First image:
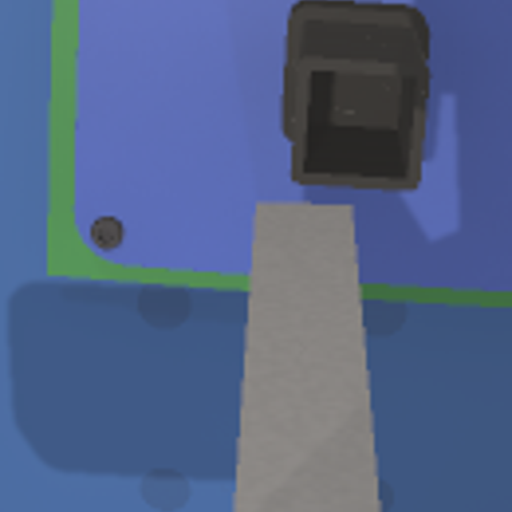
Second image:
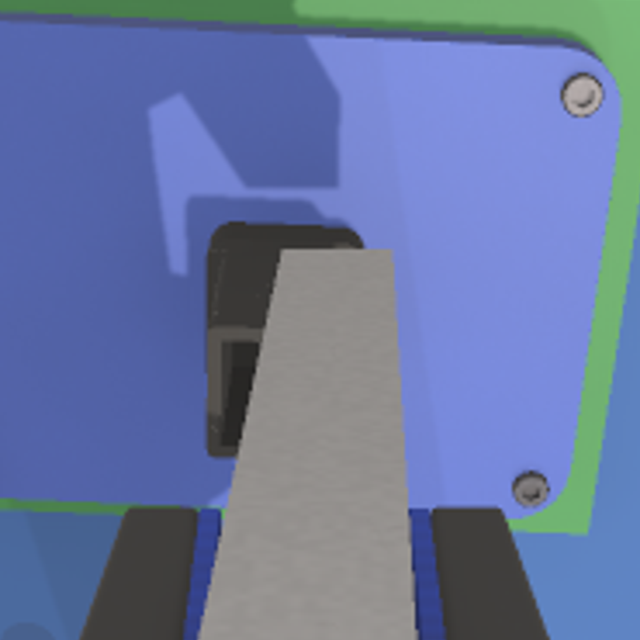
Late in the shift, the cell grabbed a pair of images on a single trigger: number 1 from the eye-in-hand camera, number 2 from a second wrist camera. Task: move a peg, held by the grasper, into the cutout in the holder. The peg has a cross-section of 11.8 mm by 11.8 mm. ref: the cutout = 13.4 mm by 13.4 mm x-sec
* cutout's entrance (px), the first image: (359, 125)
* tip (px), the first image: (302, 247)
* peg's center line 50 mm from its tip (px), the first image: (304, 477)
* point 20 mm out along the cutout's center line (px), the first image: (364, 171)
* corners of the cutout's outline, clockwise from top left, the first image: (310, 70), (417, 77), (407, 179), (303, 172)
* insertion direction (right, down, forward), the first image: [0.03, -0.25, 0.97]
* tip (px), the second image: (336, 303)
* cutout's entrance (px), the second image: (278, 396)
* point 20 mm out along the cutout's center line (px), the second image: (272, 473)
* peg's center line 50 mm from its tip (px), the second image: (325, 475)
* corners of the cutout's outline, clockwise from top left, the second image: (221, 340), (338, 345), (332, 450), (220, 446)
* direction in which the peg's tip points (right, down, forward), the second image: [0.03, -0.44, 0.90]
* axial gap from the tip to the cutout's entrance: 7.0 mm
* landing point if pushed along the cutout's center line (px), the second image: (336, 281)
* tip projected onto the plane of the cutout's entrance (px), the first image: (303, 228)
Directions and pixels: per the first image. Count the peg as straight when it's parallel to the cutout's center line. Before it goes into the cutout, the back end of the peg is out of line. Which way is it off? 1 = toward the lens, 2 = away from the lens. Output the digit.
2
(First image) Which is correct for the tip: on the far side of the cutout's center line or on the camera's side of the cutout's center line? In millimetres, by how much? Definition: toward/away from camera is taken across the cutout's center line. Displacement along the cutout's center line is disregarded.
far side, 13.6 mm
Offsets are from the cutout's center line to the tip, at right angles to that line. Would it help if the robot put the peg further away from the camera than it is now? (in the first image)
No
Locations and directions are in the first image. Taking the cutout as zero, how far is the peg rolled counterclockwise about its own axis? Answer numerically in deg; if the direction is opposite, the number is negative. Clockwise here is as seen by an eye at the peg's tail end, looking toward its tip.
2
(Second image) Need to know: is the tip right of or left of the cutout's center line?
right
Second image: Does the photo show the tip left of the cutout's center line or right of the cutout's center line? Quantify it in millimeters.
right, 6.2 mm
